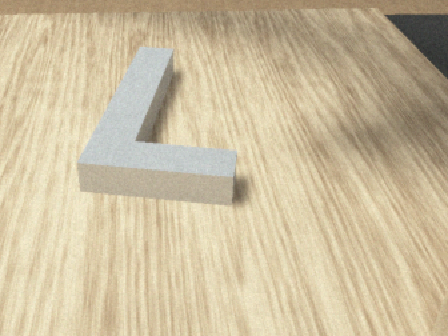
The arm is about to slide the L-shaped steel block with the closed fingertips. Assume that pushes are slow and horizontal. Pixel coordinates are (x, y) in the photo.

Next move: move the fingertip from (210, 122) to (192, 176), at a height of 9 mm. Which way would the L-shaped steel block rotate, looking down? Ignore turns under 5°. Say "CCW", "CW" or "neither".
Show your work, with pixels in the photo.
In the photo, it goes mostly down.
The center of mass is at (145, 124).
The push's line passes right of the center of mass.
Pushing down, right of the center of mass, turns it clockwise.
Answer: CW
